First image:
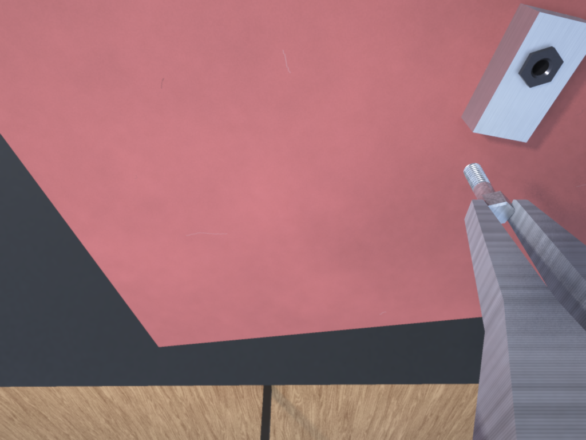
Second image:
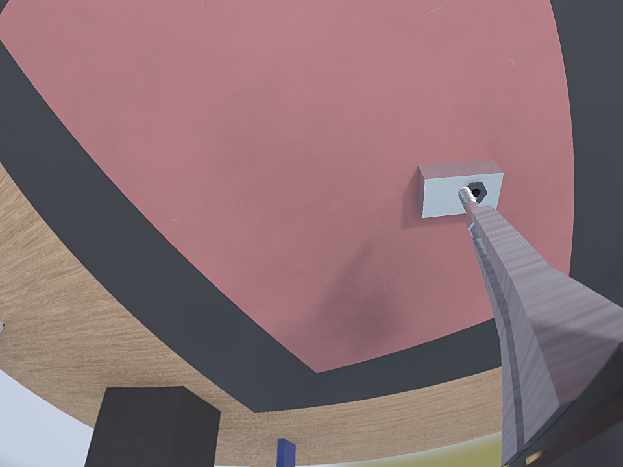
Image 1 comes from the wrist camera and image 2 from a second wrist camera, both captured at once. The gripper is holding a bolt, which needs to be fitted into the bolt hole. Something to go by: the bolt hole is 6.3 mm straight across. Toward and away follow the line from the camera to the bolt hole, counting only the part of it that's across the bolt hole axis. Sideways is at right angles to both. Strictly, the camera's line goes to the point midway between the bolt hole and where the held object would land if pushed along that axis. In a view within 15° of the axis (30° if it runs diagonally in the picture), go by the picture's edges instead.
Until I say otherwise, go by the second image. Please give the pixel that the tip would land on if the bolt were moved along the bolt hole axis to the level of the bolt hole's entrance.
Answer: (435, 147)
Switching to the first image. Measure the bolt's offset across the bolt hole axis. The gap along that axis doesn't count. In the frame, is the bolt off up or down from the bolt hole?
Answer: down
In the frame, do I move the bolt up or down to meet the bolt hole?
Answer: up
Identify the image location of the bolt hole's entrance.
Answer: (541, 68)
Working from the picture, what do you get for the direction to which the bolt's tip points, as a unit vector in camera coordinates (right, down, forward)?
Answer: [0.01, -0.70, 0.72]
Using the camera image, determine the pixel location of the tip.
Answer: (471, 169)
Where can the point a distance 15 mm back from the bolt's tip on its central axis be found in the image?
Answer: (487, 196)
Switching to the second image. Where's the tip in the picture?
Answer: (464, 192)
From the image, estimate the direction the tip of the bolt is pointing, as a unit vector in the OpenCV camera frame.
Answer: [0.07, -0.65, 0.75]
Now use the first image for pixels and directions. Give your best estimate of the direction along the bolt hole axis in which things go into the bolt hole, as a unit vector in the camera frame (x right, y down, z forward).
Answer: [0.00, -0.65, 0.76]
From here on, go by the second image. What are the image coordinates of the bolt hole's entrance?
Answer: (475, 194)
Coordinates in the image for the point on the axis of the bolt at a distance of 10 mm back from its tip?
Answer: (471, 206)
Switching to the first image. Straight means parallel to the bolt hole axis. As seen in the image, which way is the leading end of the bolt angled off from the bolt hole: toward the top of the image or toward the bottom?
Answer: top
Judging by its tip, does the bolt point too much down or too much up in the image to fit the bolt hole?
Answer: up
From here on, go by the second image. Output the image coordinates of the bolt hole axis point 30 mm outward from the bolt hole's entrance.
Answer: (495, 226)
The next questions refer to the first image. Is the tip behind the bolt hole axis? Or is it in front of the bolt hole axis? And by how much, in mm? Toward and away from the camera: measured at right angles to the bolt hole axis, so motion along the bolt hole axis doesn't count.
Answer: 17 mm in front
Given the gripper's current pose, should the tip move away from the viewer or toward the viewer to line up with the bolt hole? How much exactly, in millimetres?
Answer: 17 mm away
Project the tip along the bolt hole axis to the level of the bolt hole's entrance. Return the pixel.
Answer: (436, 117)
